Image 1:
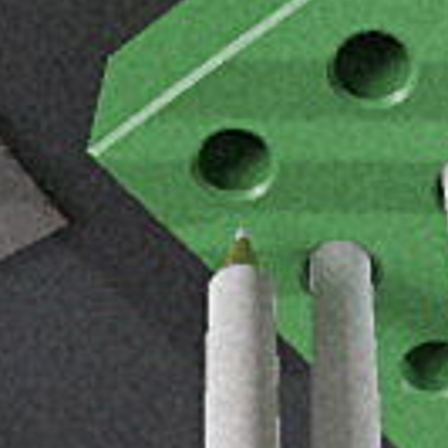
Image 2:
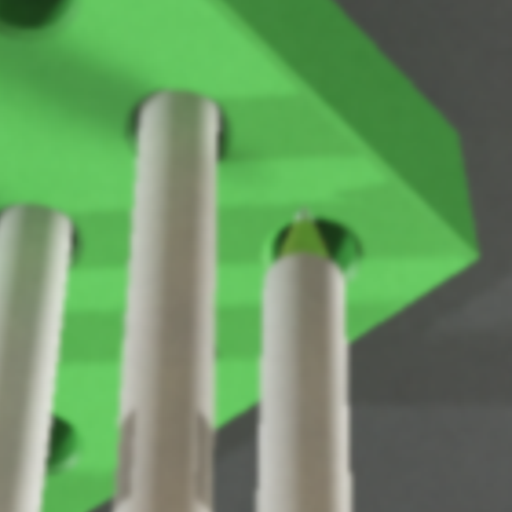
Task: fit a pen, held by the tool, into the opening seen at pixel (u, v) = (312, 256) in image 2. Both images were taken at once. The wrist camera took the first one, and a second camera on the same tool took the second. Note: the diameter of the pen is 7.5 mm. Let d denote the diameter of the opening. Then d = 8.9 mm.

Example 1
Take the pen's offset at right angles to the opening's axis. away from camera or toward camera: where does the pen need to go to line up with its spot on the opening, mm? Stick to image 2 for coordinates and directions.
away from camera, 7.8 mm
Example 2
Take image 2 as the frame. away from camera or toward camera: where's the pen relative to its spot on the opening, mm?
toward camera, 7.8 mm
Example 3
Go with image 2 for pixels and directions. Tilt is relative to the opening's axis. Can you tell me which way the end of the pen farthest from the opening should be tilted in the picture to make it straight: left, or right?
Right
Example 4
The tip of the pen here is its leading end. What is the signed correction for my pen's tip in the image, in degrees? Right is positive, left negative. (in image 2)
-2°
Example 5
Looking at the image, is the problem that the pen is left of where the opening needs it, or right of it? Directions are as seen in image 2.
It's left of it.
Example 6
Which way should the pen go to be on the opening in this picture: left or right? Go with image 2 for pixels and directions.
right
